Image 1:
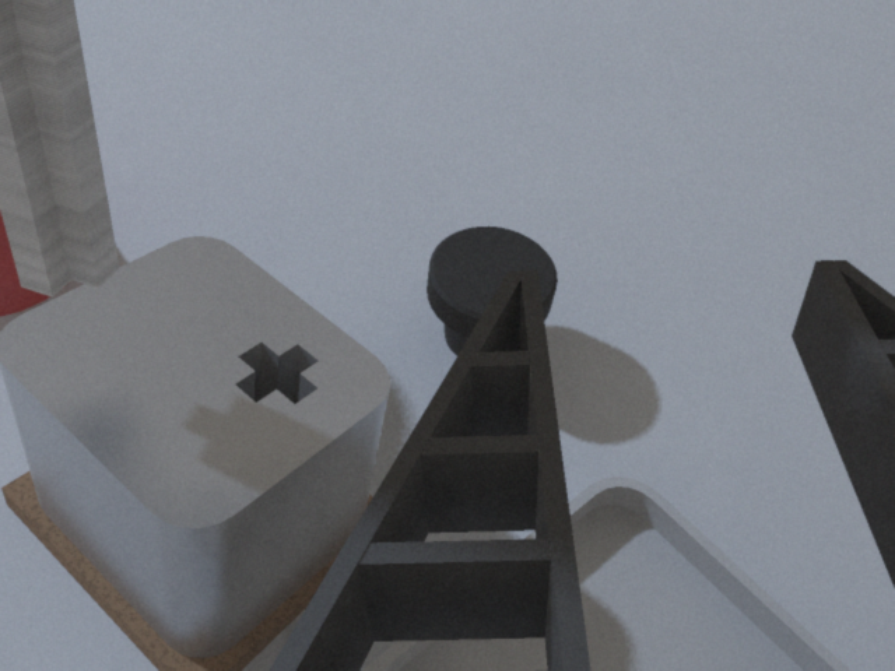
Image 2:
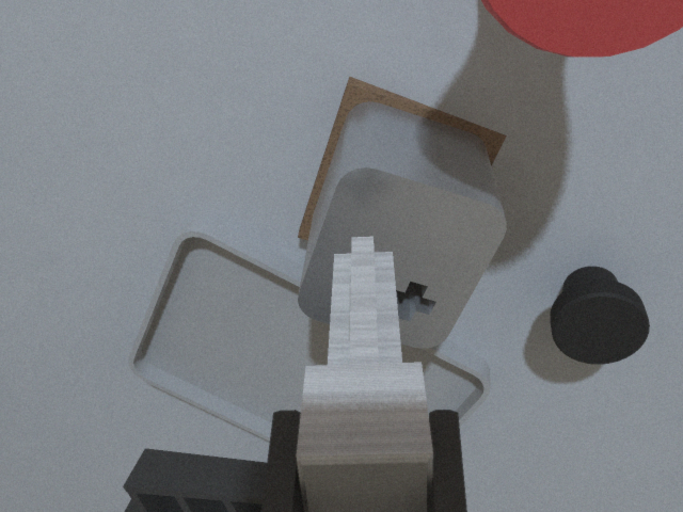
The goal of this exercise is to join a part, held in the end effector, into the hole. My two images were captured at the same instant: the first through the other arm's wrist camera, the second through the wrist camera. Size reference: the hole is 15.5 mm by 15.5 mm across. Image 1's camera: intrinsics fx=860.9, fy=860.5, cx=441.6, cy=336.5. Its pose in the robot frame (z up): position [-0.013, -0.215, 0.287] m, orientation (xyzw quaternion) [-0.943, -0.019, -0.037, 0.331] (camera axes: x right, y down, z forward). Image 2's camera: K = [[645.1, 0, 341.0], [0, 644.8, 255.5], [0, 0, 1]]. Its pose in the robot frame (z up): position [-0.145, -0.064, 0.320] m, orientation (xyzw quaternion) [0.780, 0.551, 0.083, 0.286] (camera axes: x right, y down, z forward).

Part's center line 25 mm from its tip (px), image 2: [364, 318]
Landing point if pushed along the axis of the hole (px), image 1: [84, 356]
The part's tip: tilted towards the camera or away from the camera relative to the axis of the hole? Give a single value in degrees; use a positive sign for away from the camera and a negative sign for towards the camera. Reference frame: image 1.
-4.4
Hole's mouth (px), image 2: [410, 301]
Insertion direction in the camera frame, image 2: [0.06, -0.58, 0.81]
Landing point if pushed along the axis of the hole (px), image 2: [366, 217]
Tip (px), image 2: [363, 262]
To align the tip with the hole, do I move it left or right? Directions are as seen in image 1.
Right
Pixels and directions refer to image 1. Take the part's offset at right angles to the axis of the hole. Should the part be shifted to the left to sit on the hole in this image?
No
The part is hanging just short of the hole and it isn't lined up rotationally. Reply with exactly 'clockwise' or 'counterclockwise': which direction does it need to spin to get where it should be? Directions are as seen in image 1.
clockwise
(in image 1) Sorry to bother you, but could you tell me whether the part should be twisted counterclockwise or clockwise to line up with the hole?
Clockwise
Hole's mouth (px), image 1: [277, 372]
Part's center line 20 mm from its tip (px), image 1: [44, 156]
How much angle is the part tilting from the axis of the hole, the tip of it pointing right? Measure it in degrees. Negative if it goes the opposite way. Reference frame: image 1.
2.2
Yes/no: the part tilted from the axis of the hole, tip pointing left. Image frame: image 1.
No
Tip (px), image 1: [68, 265]
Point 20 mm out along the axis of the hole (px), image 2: [412, 345]
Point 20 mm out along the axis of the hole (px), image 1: [281, 294]
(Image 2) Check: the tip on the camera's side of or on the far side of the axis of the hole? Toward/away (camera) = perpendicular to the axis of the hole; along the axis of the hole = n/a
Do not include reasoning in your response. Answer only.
Camera's side
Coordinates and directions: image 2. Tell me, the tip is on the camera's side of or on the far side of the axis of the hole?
Camera's side
